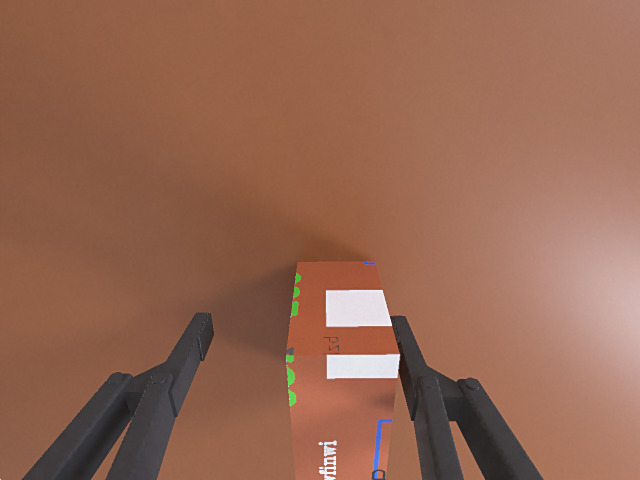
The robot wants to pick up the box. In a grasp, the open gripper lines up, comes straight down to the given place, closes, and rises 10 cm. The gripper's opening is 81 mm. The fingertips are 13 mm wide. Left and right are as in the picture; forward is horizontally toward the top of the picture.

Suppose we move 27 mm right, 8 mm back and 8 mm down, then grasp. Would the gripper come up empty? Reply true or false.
false
